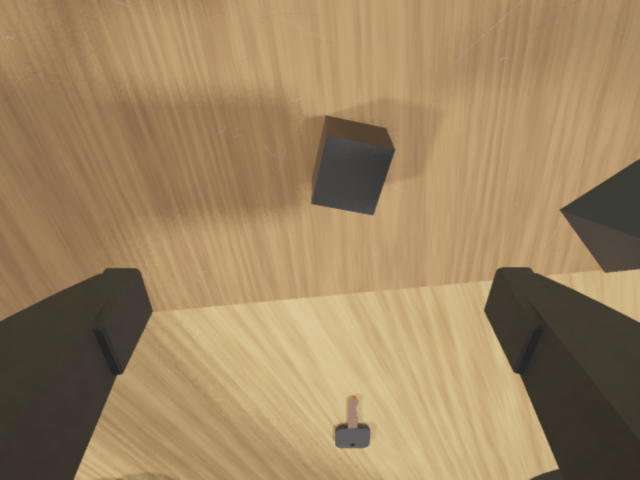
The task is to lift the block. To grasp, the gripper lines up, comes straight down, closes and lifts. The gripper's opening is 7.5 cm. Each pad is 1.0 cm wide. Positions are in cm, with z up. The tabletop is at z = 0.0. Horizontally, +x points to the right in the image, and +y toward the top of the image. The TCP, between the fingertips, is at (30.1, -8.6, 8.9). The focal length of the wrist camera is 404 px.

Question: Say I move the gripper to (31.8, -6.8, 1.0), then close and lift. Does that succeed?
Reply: No.

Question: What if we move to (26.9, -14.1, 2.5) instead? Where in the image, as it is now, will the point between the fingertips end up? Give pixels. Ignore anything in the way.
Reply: (244, 291)

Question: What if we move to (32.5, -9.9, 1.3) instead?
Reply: (380, 188)
